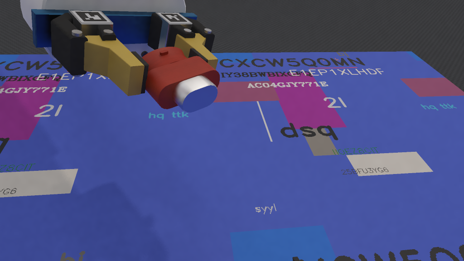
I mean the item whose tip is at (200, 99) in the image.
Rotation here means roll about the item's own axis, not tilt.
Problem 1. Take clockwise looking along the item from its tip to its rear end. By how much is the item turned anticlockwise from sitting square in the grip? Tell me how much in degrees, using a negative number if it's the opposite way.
+13.4

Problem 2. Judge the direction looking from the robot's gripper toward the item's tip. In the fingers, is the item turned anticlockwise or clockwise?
Clockwise

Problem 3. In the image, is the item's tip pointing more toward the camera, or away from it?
Toward

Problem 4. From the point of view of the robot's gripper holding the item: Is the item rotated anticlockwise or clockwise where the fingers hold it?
Clockwise
